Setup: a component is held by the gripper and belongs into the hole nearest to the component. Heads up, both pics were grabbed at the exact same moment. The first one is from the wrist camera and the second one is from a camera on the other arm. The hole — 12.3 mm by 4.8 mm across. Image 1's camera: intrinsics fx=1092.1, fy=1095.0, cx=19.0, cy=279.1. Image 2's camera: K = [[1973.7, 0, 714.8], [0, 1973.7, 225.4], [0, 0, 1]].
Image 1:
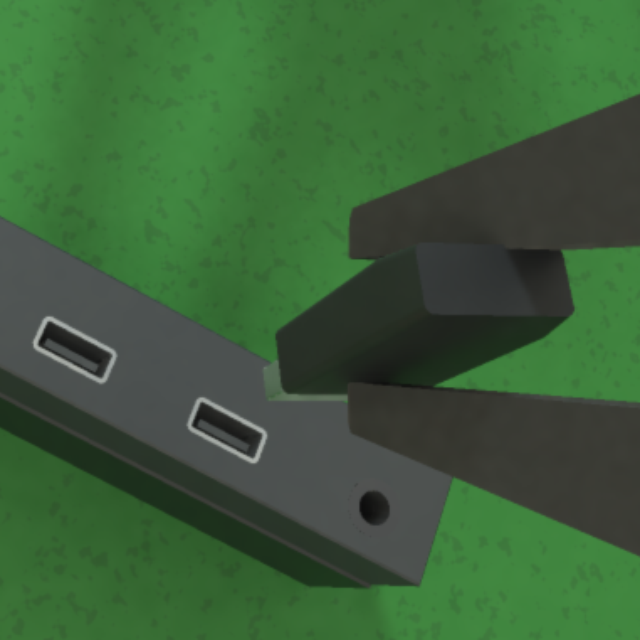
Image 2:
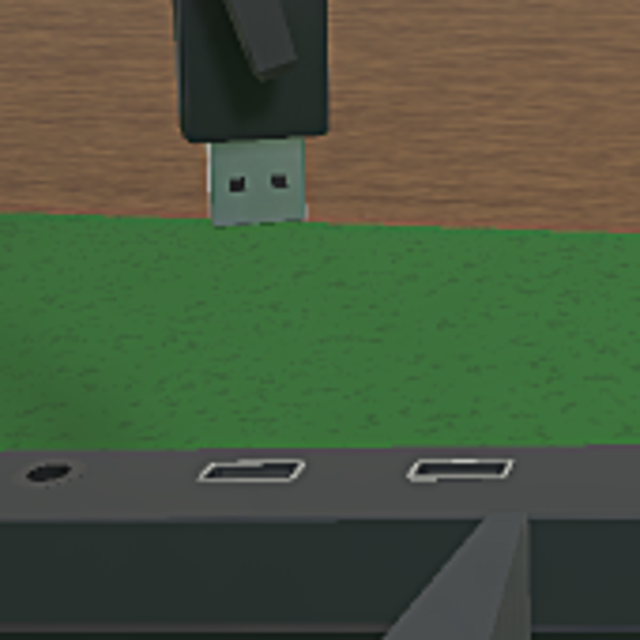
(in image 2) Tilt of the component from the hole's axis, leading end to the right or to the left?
left

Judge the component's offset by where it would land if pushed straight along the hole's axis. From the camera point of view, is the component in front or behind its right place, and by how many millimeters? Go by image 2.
In front, 2 mm

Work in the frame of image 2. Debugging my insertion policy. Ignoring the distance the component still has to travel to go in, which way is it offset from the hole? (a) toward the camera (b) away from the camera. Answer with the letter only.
a

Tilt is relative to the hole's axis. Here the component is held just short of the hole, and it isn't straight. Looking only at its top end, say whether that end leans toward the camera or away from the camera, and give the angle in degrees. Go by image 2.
Toward the camera, 4°

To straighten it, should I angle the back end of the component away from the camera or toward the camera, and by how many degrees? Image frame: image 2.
Away from the camera, 4 degrees

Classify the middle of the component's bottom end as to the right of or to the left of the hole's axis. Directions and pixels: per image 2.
right

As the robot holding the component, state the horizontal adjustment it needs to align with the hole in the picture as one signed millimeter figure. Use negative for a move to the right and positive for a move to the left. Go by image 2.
+5 mm

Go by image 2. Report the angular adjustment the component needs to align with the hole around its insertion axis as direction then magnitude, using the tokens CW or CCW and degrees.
CW 26

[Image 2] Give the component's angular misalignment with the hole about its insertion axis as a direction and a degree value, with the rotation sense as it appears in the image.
anticlockwise 26 deg
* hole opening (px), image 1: [227, 430]
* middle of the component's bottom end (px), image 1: [305, 384]
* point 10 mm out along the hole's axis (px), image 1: [254, 423]
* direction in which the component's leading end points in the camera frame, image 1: [-0.17, 0.32, 0.93]
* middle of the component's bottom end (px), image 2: [257, 219]
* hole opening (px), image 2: [252, 471]
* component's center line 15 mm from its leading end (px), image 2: [253, 109]
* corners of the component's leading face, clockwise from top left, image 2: [208, 217], [301, 210], [306, 221], [213, 228]
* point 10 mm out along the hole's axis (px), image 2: [242, 403]
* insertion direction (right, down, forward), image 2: [0.06, 0.96, 0.29]
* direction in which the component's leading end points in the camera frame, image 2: [-0.04, 0.94, 0.33]
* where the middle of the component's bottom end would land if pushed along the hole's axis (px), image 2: [290, 470]
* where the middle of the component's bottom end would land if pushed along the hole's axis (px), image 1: [199, 417]
